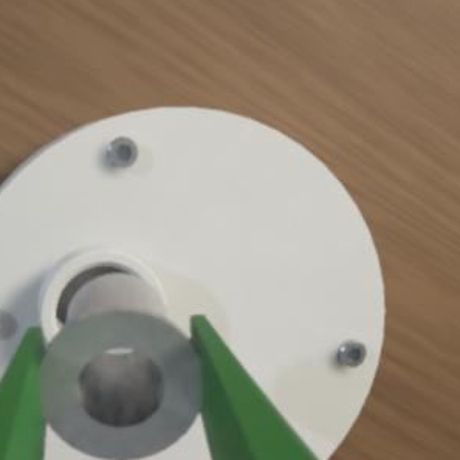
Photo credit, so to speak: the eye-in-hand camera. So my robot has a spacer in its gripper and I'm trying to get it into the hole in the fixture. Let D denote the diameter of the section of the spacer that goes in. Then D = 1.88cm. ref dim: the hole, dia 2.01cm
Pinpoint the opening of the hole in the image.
[104, 314]

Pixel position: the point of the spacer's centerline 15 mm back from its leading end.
[119, 355]

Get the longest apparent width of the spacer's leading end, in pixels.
101

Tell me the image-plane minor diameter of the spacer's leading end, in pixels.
93

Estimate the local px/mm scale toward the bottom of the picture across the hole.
4.6

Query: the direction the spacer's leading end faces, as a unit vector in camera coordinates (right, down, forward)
[0.00, -0.35, 0.94]

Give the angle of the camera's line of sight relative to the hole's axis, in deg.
16

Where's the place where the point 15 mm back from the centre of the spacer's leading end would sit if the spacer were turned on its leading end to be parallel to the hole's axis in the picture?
[131, 343]

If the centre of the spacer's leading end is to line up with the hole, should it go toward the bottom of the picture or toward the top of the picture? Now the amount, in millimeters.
3 mm down

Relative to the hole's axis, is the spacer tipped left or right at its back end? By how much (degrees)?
8 degrees left

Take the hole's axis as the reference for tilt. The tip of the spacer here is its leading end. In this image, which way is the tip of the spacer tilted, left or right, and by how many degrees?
Right, 8 degrees

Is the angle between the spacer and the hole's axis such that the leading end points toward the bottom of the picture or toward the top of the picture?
Up
